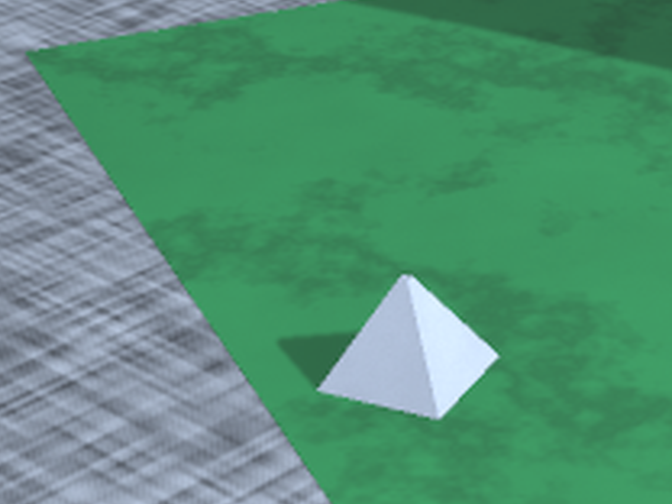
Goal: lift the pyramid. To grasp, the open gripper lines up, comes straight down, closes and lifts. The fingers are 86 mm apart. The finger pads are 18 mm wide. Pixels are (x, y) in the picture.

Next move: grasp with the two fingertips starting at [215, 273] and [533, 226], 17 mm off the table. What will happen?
The fingers miss it, and close on air.
